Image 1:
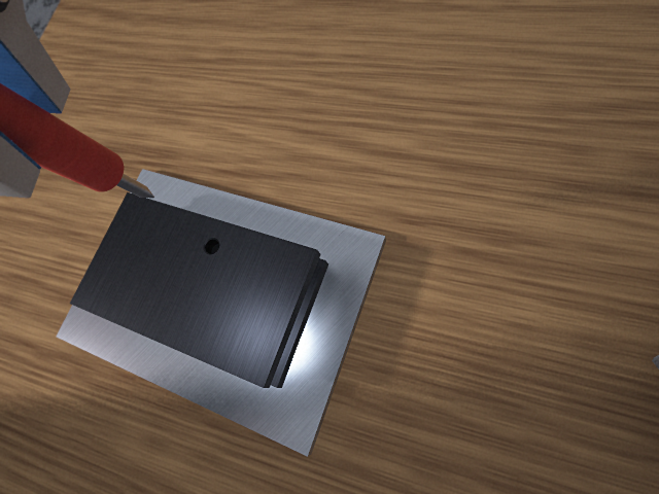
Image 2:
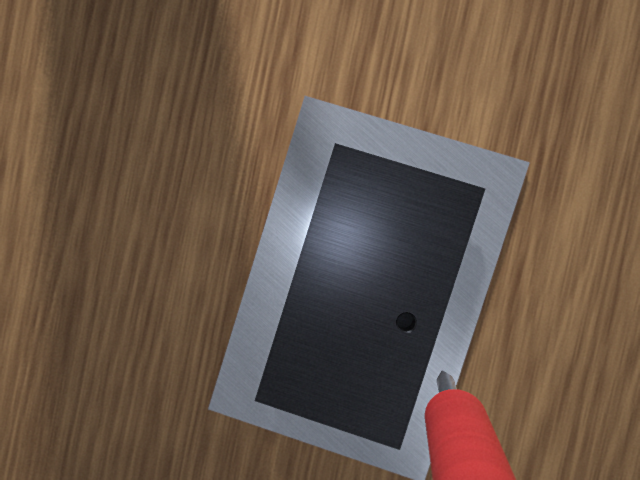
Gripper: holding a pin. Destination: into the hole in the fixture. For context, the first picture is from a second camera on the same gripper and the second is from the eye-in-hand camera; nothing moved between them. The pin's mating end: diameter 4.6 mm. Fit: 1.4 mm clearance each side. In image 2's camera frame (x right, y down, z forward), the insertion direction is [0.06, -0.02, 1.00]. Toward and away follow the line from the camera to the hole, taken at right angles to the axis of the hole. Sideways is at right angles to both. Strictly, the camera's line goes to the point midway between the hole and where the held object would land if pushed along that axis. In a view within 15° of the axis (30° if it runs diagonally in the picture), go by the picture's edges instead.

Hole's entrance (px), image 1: [211, 246]
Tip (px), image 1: [153, 197]
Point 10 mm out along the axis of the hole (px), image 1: [201, 239]
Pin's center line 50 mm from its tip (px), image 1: [39, 137]
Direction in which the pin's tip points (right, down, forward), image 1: [0.16, 0.17, 0.97]
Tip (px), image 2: [442, 371]
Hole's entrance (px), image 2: [406, 322]
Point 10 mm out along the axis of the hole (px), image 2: [410, 328]
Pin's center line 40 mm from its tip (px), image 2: [465, 455]
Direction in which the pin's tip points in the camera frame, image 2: [0.19, -0.08, 0.98]
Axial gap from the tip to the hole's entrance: 51 mm
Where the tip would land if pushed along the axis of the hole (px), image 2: [411, 330]
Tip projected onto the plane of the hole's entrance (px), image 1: [217, 241]

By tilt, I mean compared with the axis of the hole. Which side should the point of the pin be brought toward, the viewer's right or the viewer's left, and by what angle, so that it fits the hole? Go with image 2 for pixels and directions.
The viewer's left, 7.9°

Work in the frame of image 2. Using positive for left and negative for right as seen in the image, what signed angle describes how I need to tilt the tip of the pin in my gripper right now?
7.9°

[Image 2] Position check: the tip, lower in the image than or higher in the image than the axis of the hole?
Lower

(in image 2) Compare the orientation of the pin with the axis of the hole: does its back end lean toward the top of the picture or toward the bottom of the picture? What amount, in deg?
Down, 3.6°
